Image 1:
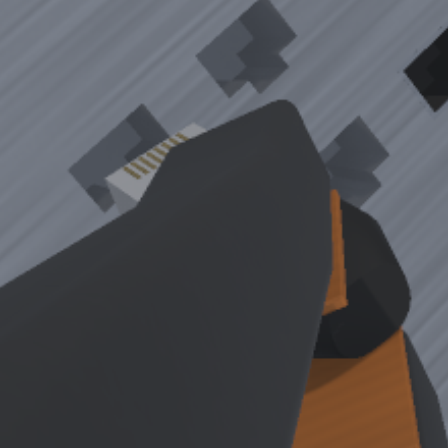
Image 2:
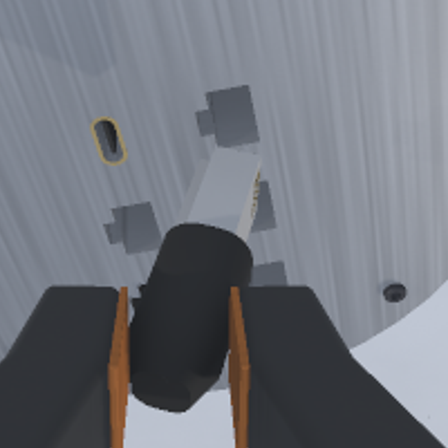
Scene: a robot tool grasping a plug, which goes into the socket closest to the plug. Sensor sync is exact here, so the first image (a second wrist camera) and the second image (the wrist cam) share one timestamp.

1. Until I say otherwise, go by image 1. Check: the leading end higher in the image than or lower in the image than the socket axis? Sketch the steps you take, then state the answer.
Leading end at (158, 173), socket at (123, 157)
Gap along the axis ≈ 13.9 mm
Pushed straight in, it lands at (123, 165)
Its miss has a component of 7.2 px toward the bottom of the picture
Scale that way ≈ 8.55 px/mm
Offset = 7.2 / 8.55 = 0.8 mm
Final answer: lower
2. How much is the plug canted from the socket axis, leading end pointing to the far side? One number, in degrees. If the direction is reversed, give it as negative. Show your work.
If it were straight, the plug would be seen about 18° from end-on
It's seen about 36° from end-on
Its rear end leans 36 - 18 = 18° to the far side, so its leading end points to the near side
Final answer: -18
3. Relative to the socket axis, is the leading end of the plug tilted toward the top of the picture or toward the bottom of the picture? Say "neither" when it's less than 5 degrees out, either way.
up
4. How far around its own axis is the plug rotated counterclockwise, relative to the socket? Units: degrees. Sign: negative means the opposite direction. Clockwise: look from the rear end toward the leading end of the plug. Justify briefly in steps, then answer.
Across its leading end, its midline runs from (114, 202) to (201, 146)
Matched to the socket, that would run from (118, 210) to (197, 138)
So it's rolled about 12° clockwise
Final answer: -12
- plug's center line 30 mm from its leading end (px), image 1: (322, 279)
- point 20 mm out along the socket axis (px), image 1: (175, 169)
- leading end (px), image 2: (237, 177)
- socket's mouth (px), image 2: (233, 117)
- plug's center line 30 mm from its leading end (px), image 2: (177, 345)
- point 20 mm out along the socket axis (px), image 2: (246, 208)
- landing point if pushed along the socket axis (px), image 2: (228, 115)
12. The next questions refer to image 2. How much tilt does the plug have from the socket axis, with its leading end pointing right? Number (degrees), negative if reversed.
+20
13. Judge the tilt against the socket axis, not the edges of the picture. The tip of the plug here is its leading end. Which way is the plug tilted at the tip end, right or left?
Right
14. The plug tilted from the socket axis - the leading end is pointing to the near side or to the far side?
near side
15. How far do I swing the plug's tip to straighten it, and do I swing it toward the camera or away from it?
2°, away from the camera
